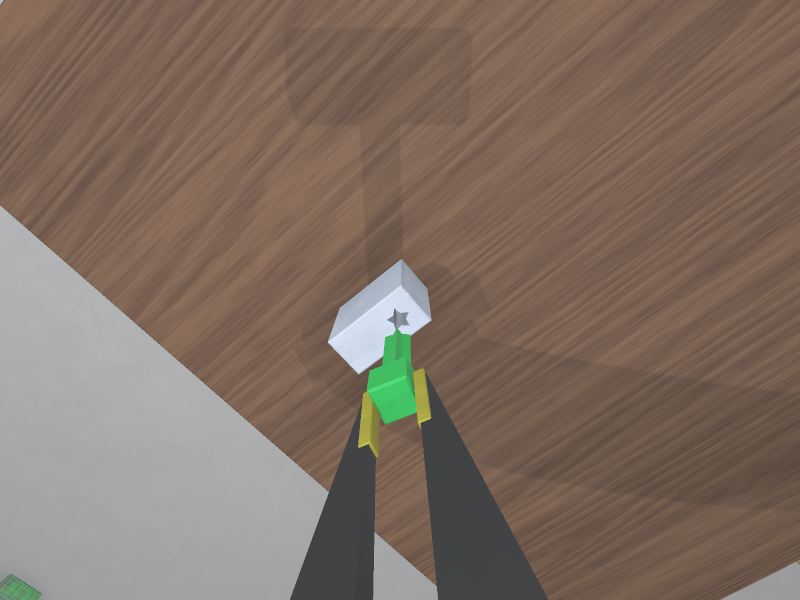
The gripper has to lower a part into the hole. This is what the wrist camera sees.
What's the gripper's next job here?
Twist the part 15° anticlockwise, as seen from its back end. Then push it straight in.
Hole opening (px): (399, 319)
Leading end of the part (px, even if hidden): (398, 339)
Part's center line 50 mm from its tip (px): (396, 390)
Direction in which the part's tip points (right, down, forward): [0.01, -0.35, 0.94]
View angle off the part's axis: 25°
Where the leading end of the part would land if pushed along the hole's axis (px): (398, 319)
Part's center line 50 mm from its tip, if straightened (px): (396, 391)
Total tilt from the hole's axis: 0°
